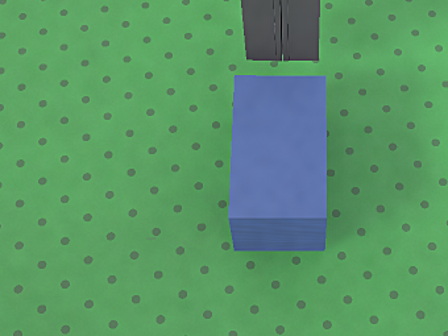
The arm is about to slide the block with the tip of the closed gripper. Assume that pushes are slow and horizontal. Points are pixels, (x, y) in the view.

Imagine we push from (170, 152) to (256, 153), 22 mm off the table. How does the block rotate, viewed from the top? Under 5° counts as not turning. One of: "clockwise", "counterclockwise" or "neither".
neither
